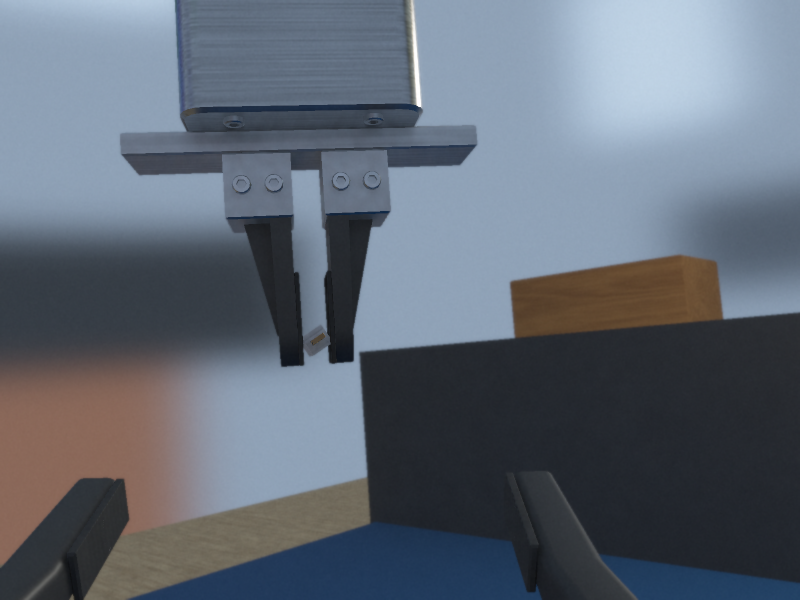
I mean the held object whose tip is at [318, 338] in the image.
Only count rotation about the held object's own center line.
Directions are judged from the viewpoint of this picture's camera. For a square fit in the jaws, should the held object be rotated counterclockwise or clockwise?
clockwise
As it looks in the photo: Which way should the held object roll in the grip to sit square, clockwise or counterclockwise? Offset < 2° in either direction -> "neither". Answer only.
clockwise
